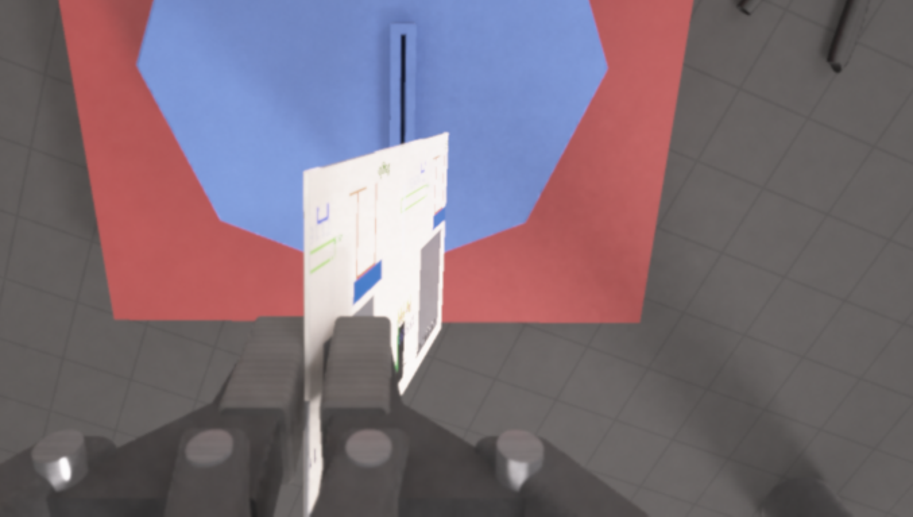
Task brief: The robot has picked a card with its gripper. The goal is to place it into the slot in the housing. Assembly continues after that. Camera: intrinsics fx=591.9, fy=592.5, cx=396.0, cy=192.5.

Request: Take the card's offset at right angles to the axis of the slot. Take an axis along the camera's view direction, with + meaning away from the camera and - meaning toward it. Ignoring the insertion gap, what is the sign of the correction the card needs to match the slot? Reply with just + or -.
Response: -

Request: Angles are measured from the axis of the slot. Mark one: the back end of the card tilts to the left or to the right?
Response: left

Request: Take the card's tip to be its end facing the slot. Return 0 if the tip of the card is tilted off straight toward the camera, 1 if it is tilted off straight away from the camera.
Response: 1

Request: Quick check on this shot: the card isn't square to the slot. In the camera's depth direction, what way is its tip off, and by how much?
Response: Away from the camera, 12°

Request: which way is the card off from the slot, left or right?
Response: right

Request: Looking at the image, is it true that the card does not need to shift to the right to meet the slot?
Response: Yes

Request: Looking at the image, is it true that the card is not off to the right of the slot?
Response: No
